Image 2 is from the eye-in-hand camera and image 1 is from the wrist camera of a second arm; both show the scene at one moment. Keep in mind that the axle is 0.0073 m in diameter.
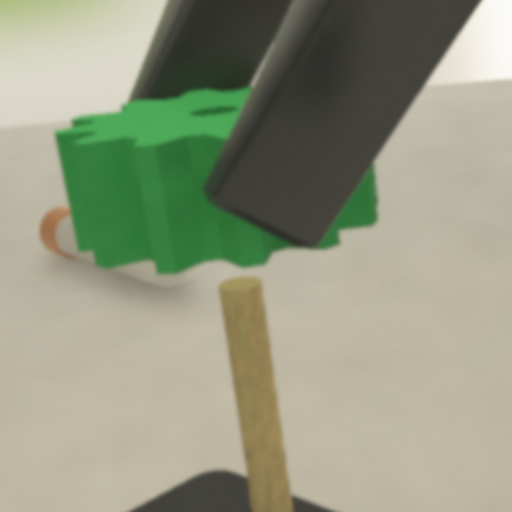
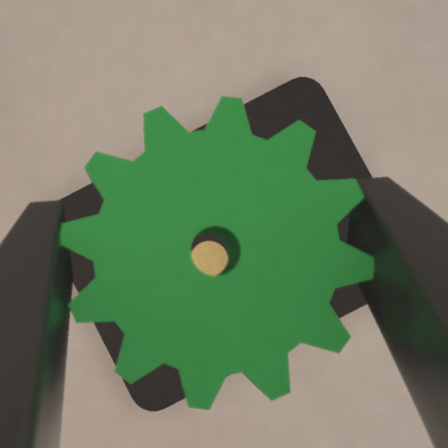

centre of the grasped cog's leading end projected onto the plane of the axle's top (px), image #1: (239, 285)
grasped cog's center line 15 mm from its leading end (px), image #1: (217, 132)
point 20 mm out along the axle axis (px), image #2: (218, 255)
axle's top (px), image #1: (240, 283)
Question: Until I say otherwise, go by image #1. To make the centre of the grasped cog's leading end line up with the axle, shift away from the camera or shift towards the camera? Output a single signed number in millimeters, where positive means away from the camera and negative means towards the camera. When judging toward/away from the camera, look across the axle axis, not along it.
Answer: 1
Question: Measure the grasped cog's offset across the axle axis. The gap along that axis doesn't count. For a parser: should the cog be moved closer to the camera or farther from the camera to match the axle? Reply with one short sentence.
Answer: It should be moved farther from the camera.
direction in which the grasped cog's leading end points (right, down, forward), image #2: [0.04, 0.07, 1.00]
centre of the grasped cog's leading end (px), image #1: (230, 225)
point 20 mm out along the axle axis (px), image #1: (222, 163)
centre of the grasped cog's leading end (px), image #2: (206, 255)
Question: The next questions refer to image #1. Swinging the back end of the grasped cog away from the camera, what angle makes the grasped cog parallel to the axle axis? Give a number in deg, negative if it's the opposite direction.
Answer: 0
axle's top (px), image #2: (209, 259)
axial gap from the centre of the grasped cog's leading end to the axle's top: 10 mm
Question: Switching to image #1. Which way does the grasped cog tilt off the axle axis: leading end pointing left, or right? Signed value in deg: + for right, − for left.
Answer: 0
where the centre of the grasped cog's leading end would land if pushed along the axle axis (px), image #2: (202, 257)
